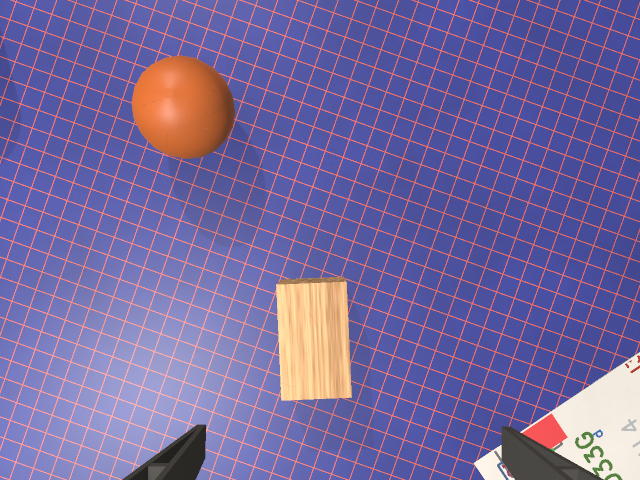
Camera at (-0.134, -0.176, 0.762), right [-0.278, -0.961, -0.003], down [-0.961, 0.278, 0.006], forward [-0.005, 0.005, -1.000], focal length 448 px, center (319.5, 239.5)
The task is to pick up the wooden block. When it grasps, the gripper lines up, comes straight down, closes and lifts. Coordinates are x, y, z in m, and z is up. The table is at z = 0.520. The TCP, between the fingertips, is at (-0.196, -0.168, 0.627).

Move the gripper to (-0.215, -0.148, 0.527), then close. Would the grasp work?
No

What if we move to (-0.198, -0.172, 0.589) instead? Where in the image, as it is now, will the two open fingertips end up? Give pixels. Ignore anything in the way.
(240, 396) and (470, 398)

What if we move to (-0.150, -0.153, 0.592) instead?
(158, 291) and (392, 292)
